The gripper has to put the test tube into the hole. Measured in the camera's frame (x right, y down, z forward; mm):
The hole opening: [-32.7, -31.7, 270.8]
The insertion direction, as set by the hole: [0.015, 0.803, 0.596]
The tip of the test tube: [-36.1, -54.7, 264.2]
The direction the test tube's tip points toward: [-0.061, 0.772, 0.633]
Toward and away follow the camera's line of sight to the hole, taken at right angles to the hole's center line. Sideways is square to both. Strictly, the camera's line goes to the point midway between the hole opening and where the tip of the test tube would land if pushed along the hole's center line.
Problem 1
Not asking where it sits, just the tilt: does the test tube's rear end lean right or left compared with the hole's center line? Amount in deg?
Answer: right, 4°

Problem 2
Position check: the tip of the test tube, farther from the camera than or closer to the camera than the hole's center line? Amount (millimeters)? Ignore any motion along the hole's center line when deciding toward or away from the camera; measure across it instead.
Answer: farther, 8.8 mm

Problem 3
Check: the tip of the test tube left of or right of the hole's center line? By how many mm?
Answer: left, 1.7 mm

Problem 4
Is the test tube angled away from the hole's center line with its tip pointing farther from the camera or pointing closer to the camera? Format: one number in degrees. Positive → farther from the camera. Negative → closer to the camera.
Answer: 3
